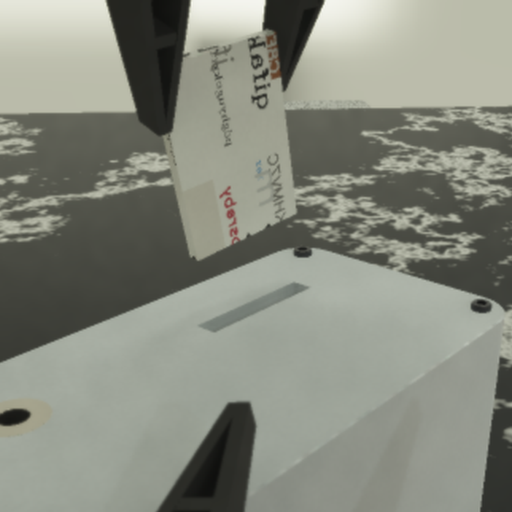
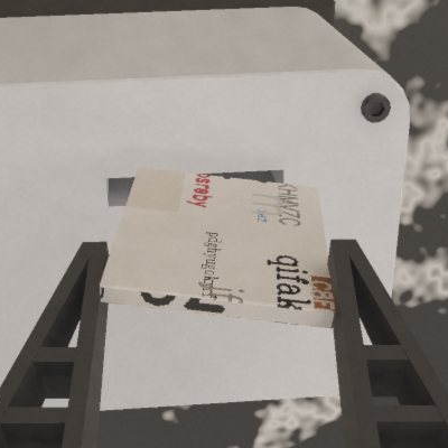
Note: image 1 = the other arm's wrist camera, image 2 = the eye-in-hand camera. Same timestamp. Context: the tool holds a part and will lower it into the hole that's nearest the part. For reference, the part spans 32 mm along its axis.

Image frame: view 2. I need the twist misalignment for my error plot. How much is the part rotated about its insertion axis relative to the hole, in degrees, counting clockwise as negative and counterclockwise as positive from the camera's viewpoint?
-7°
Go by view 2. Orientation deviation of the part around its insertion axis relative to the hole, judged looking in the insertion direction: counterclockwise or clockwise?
clockwise
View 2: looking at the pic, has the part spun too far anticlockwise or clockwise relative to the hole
clockwise
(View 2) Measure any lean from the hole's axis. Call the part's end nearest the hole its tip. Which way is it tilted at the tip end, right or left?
right
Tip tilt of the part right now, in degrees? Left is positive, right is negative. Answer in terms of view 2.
-9°
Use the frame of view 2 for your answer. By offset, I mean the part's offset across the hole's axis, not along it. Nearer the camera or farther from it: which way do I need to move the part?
Farther from it.
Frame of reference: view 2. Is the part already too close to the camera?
Yes
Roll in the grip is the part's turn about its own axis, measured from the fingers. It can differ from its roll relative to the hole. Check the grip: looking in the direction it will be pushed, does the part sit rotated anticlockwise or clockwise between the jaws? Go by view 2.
It sits rotated clockwise between the jaws.
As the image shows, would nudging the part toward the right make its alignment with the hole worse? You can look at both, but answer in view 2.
Yes
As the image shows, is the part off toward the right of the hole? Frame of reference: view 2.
Yes
